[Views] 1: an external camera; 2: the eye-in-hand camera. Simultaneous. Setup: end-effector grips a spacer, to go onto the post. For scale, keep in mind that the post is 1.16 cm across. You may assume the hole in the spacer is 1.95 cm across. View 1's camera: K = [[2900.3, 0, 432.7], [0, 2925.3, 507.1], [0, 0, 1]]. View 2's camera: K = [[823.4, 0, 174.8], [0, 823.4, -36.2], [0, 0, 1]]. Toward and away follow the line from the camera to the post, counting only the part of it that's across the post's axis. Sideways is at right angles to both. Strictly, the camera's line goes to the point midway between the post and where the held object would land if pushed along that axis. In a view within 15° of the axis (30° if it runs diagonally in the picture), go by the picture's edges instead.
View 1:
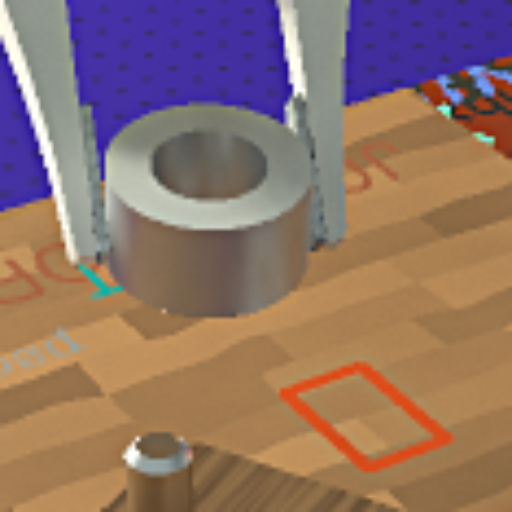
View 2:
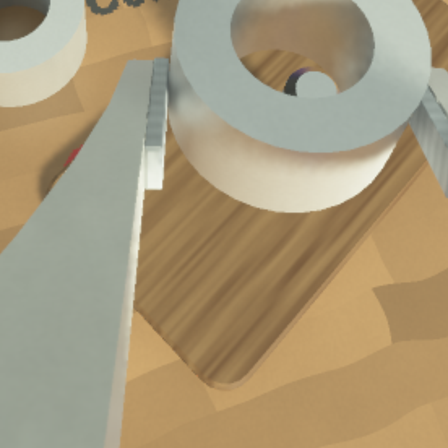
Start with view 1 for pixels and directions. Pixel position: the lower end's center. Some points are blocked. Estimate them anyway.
(207, 254)
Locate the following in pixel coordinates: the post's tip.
(158, 445)
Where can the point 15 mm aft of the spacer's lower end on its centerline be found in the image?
(208, 182)
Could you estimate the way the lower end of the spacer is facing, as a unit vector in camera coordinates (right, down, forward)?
[-0.07, 0.73, 0.68]
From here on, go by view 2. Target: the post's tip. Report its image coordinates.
(316, 90)
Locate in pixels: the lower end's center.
(280, 103)
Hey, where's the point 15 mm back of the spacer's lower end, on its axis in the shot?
(297, 49)
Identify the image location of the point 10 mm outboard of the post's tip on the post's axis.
(327, 67)
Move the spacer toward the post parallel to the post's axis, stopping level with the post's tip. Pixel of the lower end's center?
(255, 163)
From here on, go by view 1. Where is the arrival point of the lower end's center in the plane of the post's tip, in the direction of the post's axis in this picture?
(209, 388)
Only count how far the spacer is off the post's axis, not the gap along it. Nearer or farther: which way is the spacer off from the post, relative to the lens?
Farther
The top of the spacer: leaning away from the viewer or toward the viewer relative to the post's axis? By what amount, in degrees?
Toward, 6°
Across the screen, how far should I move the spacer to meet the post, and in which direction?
8.8 mm to the left
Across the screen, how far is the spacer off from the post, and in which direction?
8.8 mm to the right
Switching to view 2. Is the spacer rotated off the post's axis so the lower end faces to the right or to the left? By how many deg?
Right, 3°
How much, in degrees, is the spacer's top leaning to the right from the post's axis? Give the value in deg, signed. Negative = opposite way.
-3
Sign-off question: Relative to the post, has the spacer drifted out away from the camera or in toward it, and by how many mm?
In toward the camera, 18.6 mm
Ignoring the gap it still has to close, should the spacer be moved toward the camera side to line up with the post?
No
